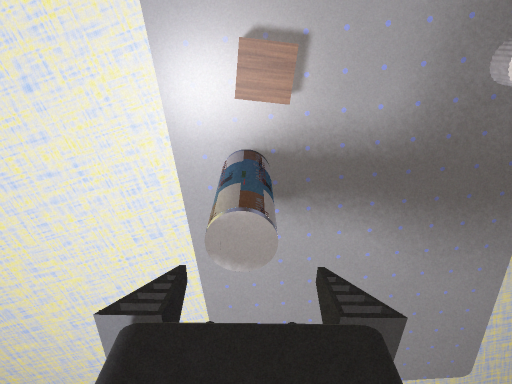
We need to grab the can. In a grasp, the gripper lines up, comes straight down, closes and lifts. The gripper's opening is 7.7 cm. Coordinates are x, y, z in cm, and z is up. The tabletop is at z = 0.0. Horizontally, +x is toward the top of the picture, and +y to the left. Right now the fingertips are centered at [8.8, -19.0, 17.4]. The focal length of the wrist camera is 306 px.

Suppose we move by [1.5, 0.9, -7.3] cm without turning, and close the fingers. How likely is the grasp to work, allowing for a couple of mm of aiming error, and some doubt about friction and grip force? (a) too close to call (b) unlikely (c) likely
a

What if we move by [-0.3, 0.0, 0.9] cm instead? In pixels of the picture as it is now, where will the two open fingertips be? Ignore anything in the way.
[184, 288] and [318, 289]

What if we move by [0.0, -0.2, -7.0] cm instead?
[206, 213] and [302, 215]
